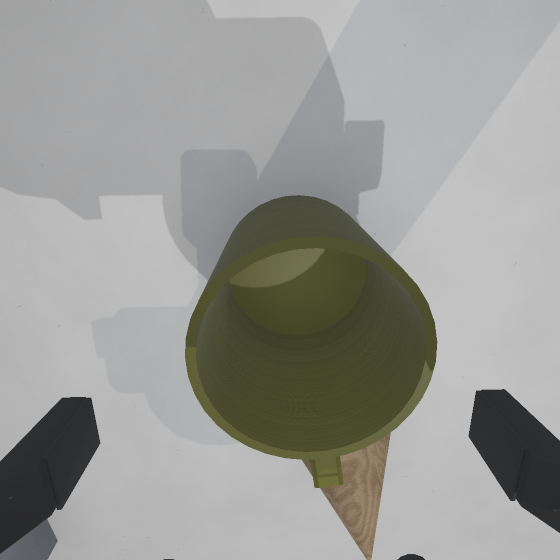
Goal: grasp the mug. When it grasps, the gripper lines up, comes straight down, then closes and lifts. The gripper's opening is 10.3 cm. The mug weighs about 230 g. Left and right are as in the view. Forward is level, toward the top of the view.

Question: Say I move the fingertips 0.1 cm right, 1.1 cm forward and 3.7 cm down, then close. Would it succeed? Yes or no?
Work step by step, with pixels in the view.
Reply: Open fingertips: (138, 325) and (431, 320)
Their height above the table: 7.9 cm
Way in: clear.
The fingers overlap it by 1.5 cm from their tips.
Width at the pads: 8.0 cm
Once gripped, the pads press on it about 5° from head-on.
Weight: about 230 g
Center of mass: (302, 310), 1.3 cm horizontally from the middle of where it's gripped
The pads can hold that.
Answer: Yes

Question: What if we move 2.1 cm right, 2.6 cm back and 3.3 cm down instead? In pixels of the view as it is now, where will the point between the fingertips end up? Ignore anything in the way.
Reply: (337, 417)

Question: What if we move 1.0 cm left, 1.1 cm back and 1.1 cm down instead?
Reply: (252, 425)

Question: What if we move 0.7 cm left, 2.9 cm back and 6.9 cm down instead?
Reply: (266, 372)
